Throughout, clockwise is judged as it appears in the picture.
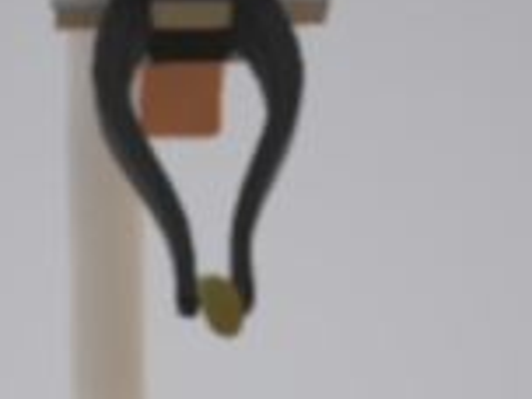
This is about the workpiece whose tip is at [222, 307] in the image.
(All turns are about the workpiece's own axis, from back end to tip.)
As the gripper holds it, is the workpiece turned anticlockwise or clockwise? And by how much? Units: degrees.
20° anticlockwise
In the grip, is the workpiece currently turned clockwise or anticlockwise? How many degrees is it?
20° anticlockwise
